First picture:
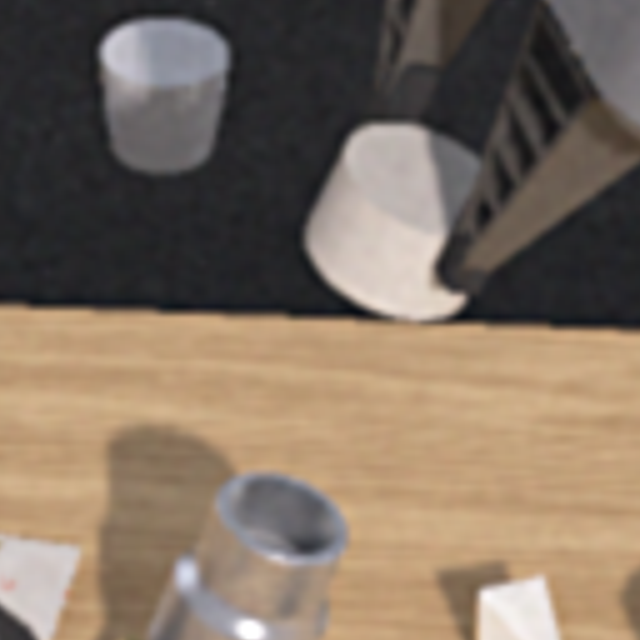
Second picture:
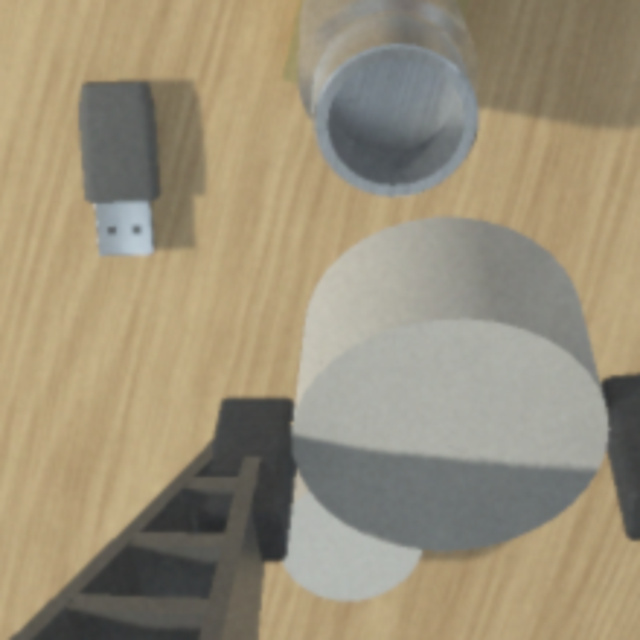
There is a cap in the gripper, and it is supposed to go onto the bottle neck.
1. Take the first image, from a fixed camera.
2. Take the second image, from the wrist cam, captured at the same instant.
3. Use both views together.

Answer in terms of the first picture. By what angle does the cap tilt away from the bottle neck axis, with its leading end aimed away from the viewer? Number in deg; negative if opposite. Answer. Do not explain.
2
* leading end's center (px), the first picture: (386, 261)
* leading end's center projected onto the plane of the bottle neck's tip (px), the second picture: (406, 125)
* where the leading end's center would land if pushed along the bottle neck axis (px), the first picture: (283, 510)
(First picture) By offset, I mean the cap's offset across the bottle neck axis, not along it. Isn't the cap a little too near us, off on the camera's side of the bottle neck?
No
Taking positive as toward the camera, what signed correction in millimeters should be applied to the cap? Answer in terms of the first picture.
+2 mm
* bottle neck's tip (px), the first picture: (284, 515)
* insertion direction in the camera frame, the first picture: [-0.26, 0.71, 0.66]
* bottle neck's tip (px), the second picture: (396, 124)
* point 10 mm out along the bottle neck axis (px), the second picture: (400, 149)
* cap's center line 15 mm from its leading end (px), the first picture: (418, 199)
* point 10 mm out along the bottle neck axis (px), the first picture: (300, 477)
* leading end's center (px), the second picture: (444, 334)
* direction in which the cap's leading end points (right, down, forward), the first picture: [-0.31, 0.66, 0.68]
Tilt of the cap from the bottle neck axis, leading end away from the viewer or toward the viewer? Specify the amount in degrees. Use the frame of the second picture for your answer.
toward, 2°
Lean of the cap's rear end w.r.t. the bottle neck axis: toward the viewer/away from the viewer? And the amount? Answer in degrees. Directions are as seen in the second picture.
away, 2°
